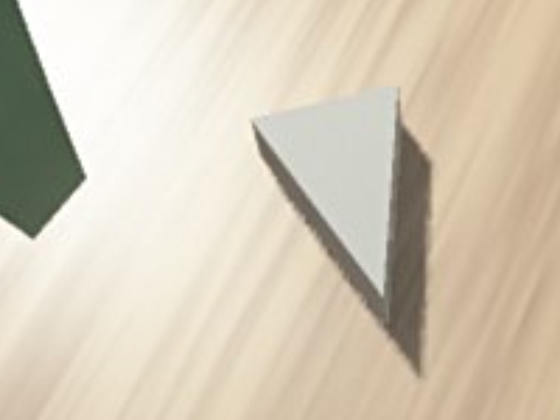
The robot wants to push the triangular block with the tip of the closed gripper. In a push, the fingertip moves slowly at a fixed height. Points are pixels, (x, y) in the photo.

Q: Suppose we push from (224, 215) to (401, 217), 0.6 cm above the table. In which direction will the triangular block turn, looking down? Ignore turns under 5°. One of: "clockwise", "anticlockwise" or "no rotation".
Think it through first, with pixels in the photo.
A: In the photo, it goes mostly right.
The center of mass is at (346, 180).
The push's line passes below the center of mass.
Pushing right, below the center of mass, turns it counterclockwise.
Answer: anticlockwise
